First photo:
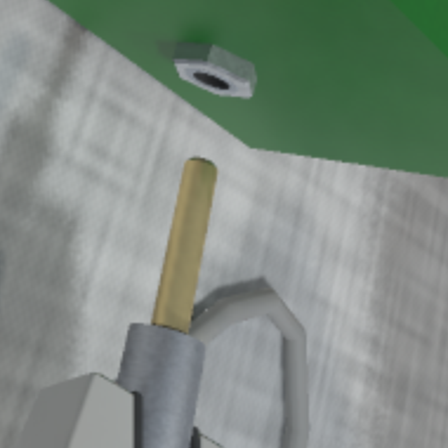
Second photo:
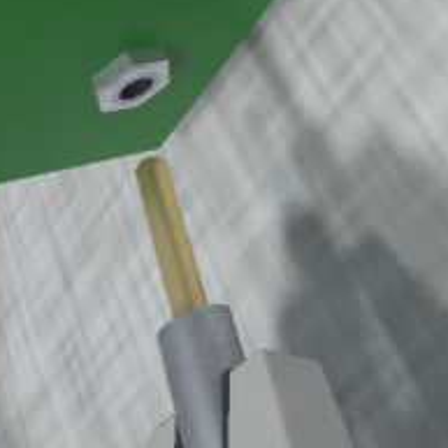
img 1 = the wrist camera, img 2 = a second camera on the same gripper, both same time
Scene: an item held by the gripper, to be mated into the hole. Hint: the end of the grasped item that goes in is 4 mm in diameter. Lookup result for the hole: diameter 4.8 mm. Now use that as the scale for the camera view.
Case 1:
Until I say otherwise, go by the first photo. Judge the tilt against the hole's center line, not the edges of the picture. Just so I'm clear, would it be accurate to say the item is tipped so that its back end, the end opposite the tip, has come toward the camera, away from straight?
Yes

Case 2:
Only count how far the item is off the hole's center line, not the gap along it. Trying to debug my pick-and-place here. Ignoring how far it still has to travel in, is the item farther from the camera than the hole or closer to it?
Closer

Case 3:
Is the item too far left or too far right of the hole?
right

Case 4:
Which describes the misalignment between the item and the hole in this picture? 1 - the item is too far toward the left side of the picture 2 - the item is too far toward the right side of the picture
2

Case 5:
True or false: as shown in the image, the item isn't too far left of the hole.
True

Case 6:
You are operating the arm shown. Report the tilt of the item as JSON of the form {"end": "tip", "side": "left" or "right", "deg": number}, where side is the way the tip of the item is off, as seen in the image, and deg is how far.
{"end": "tip", "side": "left", "deg": 6}
